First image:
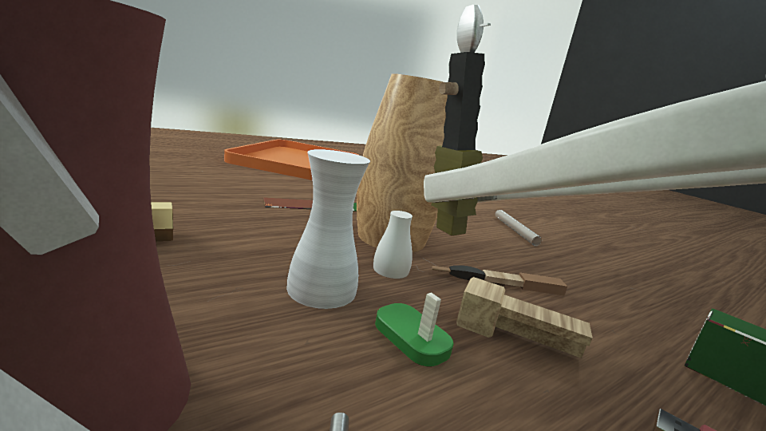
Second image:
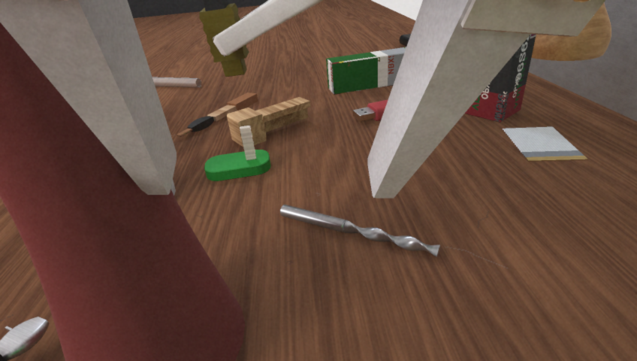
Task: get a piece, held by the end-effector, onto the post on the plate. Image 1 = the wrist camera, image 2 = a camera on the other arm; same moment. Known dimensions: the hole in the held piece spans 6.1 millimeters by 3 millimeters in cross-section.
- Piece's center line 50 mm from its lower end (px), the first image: (464, 90)
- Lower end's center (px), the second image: (236, 73)
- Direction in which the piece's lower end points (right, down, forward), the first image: [-0.03, 0.95, 0.30]
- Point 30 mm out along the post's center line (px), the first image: (450, 226)

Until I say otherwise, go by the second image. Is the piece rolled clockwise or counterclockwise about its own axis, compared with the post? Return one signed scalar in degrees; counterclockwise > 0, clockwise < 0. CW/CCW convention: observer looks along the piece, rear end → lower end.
-12

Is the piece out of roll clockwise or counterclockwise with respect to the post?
Clockwise
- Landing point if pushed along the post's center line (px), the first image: (435, 297)
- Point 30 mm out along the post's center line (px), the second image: (233, 70)
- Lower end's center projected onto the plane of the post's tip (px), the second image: (246, 126)
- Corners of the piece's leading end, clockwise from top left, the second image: (228, 71), (247, 69), (244, 74), (225, 77)
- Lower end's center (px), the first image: (450, 230)
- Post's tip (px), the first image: (434, 295)

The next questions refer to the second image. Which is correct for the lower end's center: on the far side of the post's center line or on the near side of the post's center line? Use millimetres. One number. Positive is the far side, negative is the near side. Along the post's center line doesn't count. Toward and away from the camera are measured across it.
-1
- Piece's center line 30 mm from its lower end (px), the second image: (217, 9)

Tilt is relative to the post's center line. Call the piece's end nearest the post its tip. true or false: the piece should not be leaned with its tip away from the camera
true

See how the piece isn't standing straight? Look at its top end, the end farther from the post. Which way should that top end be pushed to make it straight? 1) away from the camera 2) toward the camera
1
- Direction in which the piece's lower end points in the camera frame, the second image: [0.14, 0.78, 0.61]

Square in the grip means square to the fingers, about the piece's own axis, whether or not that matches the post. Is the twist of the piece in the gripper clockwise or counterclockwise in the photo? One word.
clockwise

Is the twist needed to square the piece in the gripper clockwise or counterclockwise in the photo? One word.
counterclockwise
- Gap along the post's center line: 29 mm
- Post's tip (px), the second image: (244, 126)

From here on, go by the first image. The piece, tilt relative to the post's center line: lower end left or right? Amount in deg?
Right, 7°

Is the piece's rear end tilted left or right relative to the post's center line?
Left
